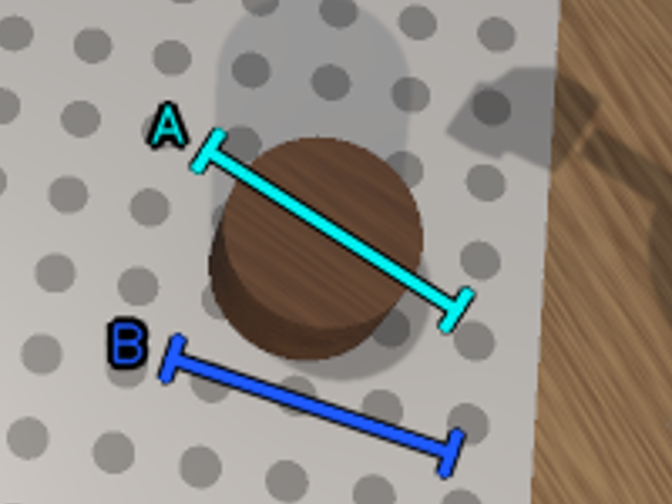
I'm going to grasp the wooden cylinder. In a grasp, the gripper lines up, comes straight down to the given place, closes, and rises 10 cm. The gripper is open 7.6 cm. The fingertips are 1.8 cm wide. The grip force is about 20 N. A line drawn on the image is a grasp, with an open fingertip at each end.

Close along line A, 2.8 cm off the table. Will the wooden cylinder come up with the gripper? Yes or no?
Yes
